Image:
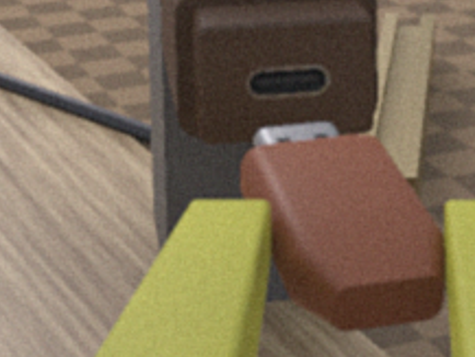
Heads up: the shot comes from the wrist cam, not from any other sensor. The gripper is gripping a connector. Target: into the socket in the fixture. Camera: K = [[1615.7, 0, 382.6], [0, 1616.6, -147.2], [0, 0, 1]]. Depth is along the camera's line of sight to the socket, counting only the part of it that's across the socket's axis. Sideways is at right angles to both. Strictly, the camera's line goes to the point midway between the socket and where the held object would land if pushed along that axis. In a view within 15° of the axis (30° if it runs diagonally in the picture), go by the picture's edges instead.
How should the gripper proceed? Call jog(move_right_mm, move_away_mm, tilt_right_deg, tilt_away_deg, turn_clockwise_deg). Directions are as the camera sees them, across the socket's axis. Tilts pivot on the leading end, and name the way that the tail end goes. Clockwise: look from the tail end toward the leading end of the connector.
jog(1.7, 0.9, -3, -6, 0)

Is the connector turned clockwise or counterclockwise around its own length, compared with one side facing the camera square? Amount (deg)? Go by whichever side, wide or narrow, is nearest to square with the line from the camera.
27 deg clockwise

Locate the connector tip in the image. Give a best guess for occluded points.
(294, 135)

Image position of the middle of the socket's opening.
(288, 81)

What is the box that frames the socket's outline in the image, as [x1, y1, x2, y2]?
[249, 67, 326, 95]

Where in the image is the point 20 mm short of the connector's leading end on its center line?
(347, 230)

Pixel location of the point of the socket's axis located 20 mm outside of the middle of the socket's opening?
(317, 145)

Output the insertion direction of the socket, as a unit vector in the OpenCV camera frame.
[-0.20, -0.17, 0.96]

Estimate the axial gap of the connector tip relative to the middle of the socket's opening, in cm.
1.7

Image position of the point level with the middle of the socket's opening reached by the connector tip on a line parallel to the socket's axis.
(271, 81)
